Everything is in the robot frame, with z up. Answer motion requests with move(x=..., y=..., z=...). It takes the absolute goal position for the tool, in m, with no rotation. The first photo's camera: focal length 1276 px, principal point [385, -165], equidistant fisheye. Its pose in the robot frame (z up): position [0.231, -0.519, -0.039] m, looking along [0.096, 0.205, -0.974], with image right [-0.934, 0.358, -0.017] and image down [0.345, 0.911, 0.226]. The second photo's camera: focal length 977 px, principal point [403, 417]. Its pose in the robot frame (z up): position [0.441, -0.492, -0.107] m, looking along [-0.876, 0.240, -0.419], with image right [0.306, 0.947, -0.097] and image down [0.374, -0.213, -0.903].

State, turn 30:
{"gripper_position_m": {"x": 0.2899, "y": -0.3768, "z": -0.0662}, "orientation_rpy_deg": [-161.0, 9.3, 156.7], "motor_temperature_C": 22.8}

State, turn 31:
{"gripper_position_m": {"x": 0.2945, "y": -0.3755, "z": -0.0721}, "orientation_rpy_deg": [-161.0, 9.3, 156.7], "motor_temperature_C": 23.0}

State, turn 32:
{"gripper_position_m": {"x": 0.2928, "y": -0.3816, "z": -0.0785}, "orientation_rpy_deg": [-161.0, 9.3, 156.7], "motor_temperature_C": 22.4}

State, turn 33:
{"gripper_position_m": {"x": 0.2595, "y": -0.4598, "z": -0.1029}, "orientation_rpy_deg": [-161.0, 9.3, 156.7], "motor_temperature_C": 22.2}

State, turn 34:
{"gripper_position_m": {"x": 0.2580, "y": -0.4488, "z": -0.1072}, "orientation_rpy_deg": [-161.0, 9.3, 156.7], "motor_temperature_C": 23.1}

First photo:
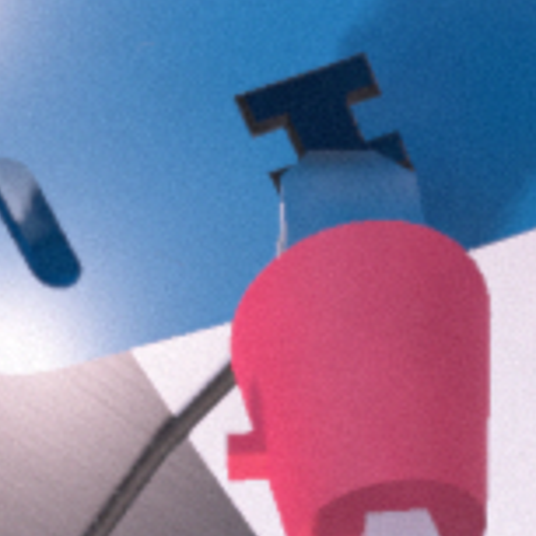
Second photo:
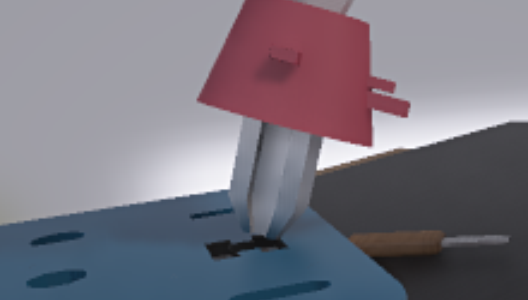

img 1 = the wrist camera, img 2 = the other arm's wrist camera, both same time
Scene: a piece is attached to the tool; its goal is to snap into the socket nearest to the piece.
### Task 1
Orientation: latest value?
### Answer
[-161.0, 9.3, 156.7]
